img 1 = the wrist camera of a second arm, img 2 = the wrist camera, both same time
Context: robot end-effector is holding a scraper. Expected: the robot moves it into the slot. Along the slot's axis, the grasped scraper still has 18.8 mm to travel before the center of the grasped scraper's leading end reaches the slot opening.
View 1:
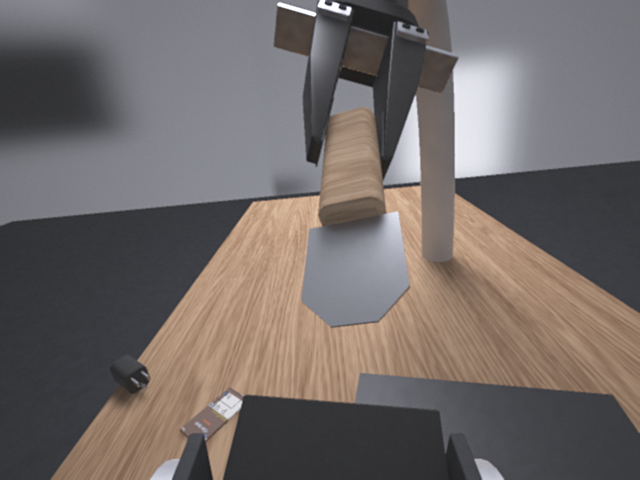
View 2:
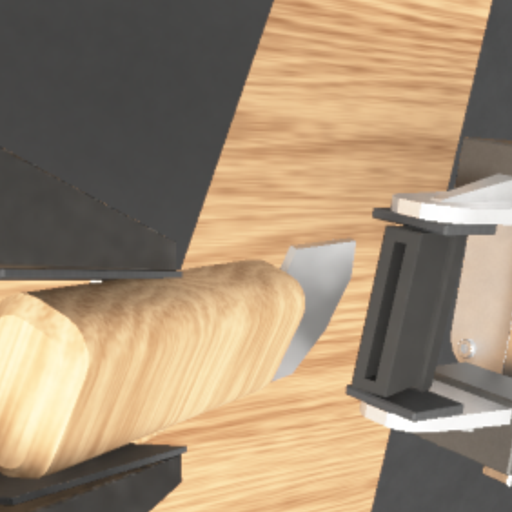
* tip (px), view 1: (354, 324)
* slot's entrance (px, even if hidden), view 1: (339, 408)
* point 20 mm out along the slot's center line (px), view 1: (345, 310)
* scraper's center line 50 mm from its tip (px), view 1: (352, 187)
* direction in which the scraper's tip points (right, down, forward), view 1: [-0.04, 0.71, -0.70]
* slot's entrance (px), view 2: (385, 312)
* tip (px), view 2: (337, 302)
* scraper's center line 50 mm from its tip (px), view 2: (207, 338)
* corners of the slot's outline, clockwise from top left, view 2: (394, 241), (406, 243), (375, 381), (364, 378)
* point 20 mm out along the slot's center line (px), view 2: (349, 319)
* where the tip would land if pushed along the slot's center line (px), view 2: (370, 297)
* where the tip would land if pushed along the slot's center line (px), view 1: (351, 415)
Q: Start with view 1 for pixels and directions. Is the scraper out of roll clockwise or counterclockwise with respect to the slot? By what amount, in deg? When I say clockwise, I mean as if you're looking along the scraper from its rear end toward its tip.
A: clockwise, 15°
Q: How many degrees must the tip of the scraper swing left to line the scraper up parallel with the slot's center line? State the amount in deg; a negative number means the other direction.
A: 3
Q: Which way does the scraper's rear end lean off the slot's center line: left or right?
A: left
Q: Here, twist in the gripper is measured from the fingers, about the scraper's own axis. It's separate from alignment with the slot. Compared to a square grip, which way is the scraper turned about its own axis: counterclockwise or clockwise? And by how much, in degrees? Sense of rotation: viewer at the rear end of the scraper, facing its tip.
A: clockwise, 30°
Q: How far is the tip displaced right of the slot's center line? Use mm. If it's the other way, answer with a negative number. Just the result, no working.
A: 2.2
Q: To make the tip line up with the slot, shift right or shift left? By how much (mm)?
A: left, 2.2 mm
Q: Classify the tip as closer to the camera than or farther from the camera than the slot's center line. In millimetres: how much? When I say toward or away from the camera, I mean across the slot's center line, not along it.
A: farther, 3.5 mm
